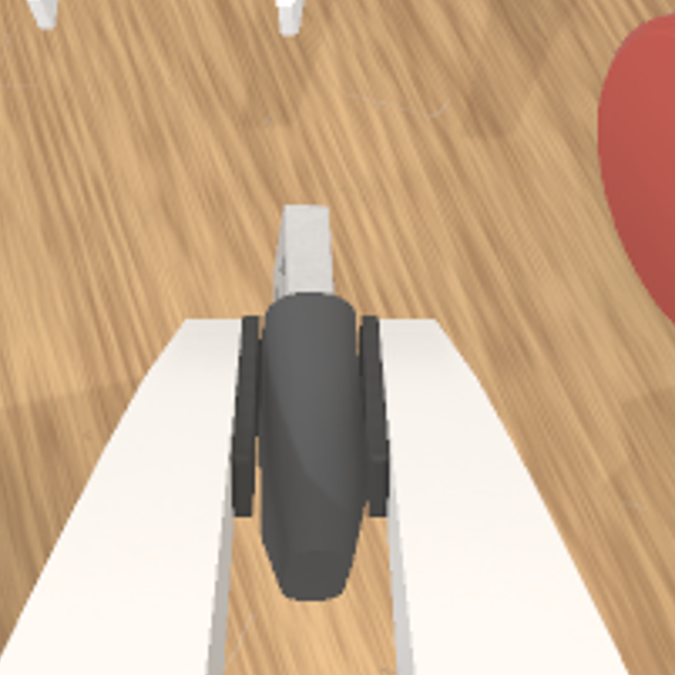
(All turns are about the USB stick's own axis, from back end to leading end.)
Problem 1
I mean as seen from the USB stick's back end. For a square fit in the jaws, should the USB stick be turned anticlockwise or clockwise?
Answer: anticlockwise
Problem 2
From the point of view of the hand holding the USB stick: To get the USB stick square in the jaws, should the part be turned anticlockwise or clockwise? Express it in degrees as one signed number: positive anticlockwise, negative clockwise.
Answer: 6.4
